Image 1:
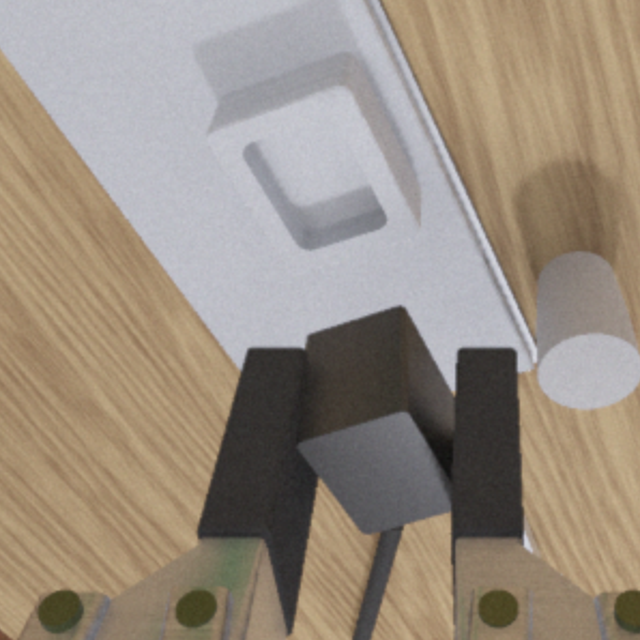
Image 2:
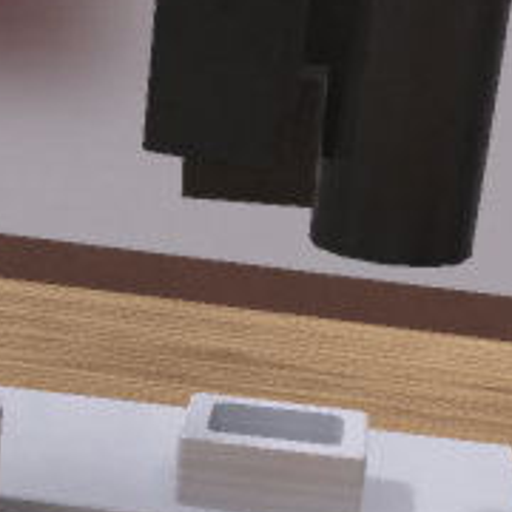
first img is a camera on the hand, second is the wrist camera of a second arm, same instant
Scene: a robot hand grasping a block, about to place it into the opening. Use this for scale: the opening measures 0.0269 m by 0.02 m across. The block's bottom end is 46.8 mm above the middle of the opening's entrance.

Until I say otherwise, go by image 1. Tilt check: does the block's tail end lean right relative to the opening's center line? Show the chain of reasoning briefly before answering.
Leading end at [383, 369]
20 mm back along its center line: [383, 467]
If it were straight, that would be at [375, 466]
The difference has a component of 8.3 px right
At about 6.94 px/mm, that's 8.3 / 6.94 = 1.2 mm
Its tail end leans asin(1.2 / 20) = 3° that way, so its leading end points left
Answer: Yes
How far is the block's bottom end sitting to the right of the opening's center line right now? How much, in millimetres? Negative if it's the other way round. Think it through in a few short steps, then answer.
Leading end at [383, 369], opening at [316, 188]
Gap along the axis ≈ 46.8 mm
Pushed straight in, it lands at [396, 203]
Its miss has a component of 81.2 px right
Scale that way ≈ 5.16 px/mm
Offset = 81.2 / 5.16 = 15.7 mm
Answer: 15.7
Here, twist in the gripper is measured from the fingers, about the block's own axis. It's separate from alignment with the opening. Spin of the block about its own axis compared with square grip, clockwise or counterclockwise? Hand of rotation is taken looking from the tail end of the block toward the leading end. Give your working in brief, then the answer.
Across its leading end, its midline runs from [335, 384] to [431, 354]
Square in the fingers, that would run from [331, 372] to [435, 366]
So it's rolled about 19° counterclockwise
Answer: Counterclockwise
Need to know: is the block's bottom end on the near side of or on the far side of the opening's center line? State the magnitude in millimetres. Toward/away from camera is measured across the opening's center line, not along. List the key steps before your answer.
Image 1: leading end at [383, 369], opening at [316, 188]
Image 2: leading end at [251, 193], opening at [276, 423]
Let g be the gap along the axis, d the offset away from image 1's camera, and s the offset to the right in image 1
s ≈ 15.8 mm
In image 1 it looks 26.2 mm out along the axis: 0.57 g + 0.82 d - 0.06 s = 26.2
In image 2 it looks 40.5 mm out along the axis: 0.95 g + 0.17 d - 0.26 s = 40.5
Solving: g = 46.9 mm, d = 0.5 mm
Answer: Far side, 0.5 mm
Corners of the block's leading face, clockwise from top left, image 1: [303, 335], [403, 303], [457, 401], [365, 428]
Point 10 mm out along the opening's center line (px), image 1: [310, 217]
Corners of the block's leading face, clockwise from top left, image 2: [192, 178], [319, 188], [314, 208], [180, 197]
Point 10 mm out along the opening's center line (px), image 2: [282, 374]
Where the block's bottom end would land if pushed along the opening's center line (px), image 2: [226, 438]
